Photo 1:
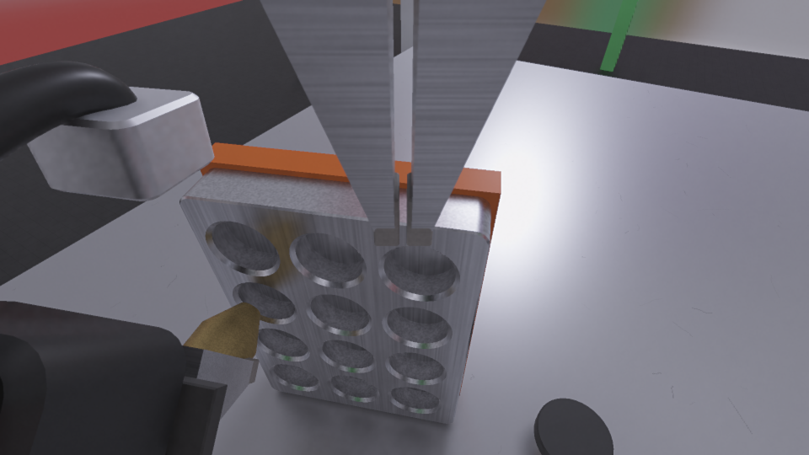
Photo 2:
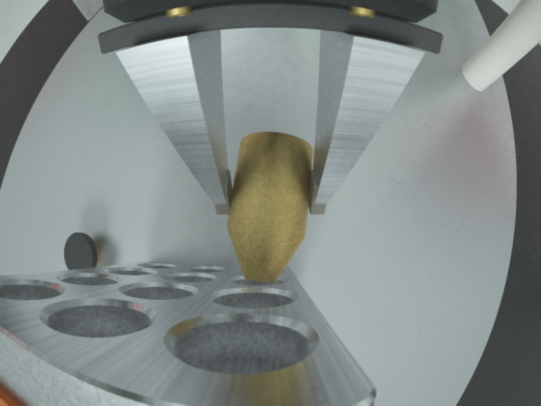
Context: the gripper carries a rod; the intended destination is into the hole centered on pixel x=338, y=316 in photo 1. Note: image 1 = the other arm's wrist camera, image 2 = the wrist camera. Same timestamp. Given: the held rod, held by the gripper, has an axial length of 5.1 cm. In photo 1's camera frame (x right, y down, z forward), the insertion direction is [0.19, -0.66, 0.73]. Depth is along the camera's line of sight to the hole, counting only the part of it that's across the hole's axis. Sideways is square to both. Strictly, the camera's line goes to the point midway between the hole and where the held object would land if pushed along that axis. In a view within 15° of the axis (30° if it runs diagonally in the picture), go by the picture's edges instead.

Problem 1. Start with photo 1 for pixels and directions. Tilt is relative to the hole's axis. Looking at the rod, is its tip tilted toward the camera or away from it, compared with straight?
toward

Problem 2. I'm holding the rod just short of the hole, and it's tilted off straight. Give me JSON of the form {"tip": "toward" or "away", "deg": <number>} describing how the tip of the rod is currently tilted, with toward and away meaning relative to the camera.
{"tip": "toward", "deg": 4}

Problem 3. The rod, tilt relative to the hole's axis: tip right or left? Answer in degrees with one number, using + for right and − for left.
+6

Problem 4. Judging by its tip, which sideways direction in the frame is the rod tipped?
Right

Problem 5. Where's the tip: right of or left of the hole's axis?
Left

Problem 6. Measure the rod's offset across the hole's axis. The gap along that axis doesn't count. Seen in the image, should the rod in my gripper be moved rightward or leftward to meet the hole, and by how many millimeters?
Rightward, 42 mm

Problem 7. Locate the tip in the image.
(250, 309)

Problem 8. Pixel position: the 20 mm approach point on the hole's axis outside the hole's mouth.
(325, 351)

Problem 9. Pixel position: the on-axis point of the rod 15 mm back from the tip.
(231, 334)

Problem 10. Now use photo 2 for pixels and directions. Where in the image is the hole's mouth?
(158, 289)

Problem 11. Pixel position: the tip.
(260, 279)

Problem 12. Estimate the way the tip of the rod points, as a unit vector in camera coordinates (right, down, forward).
[-0.12, 0.98, -0.17]

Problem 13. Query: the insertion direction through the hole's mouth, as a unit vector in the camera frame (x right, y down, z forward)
[0.00, 0.99, -0.15]

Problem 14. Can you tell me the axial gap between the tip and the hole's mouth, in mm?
8

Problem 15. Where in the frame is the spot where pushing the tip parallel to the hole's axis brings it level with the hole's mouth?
(260, 299)

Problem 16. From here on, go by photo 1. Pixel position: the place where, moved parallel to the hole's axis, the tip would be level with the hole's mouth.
(257, 297)

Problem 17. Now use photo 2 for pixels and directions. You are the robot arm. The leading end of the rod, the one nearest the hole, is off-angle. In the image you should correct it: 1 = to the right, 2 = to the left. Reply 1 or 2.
1

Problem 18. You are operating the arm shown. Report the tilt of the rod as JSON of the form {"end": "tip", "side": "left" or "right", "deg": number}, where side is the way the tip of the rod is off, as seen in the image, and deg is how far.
{"end": "tip", "side": "left", "deg": 7}
